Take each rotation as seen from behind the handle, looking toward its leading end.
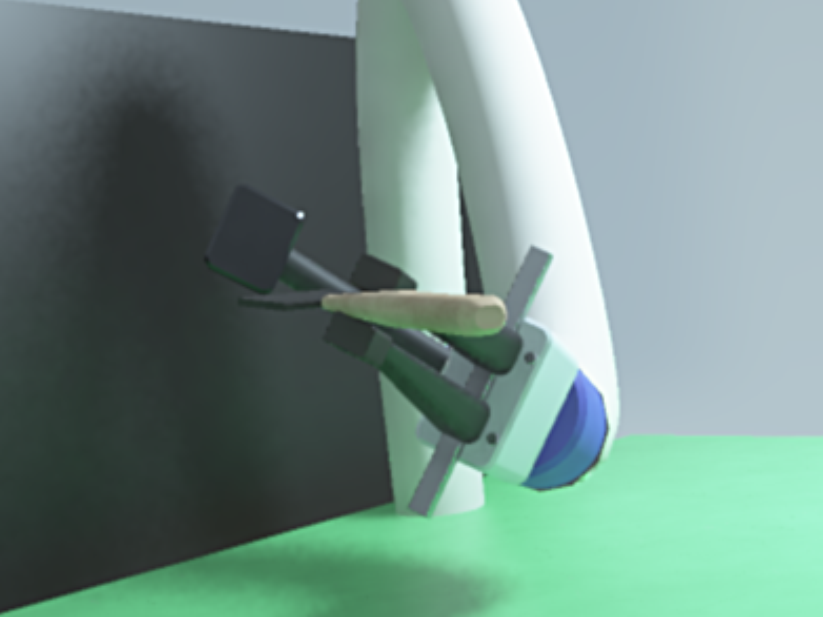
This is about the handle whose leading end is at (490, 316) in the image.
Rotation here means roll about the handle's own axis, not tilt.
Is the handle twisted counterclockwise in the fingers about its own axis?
No
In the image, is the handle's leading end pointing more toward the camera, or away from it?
Toward
